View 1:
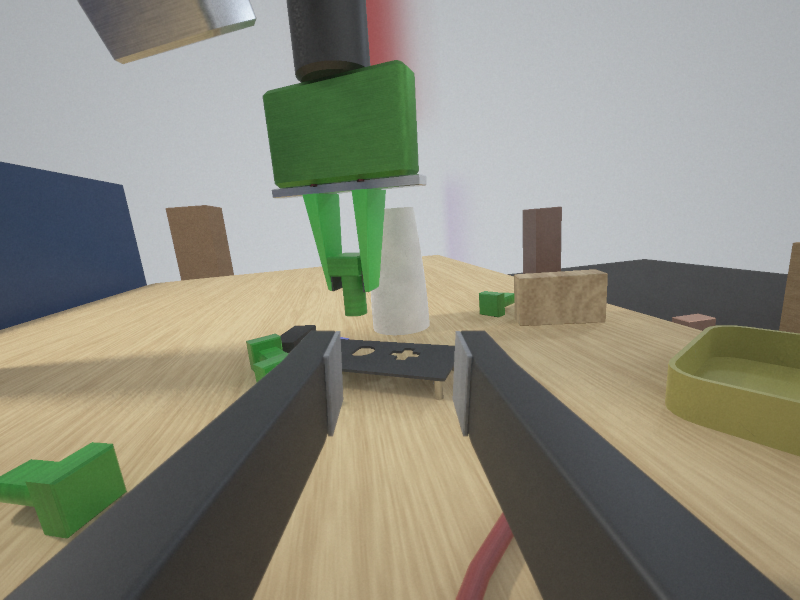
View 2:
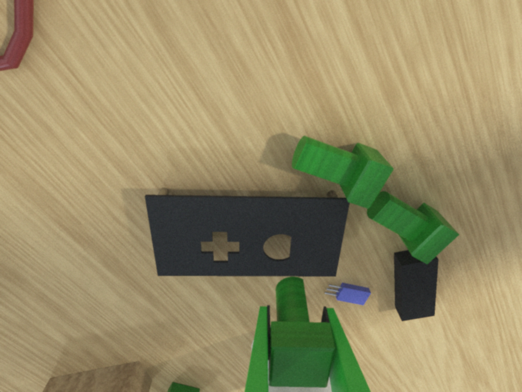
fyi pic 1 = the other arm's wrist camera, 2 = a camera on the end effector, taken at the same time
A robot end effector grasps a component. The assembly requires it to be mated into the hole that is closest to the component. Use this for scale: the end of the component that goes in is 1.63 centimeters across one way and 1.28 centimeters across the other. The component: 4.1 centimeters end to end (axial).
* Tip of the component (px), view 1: (355, 313)
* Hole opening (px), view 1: (361, 350)
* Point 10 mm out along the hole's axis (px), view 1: (360, 337)
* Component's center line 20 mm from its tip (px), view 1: (353, 285)
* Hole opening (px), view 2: (280, 248)
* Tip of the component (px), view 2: (292, 289)
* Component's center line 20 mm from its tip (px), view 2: (295, 323)
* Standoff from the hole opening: 25.7 mm
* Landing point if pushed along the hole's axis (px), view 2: (287, 254)
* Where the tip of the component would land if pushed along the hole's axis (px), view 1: (359, 347)

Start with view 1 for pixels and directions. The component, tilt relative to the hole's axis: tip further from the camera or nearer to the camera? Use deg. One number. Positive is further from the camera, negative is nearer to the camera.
2

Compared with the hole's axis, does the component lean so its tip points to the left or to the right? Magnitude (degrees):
Left, 1 degree

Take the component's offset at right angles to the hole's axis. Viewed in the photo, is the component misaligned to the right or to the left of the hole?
Left

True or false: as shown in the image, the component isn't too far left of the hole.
False

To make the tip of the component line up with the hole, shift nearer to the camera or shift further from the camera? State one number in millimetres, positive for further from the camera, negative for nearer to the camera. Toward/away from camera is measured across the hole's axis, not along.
-6.1

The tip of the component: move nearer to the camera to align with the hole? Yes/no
Yes
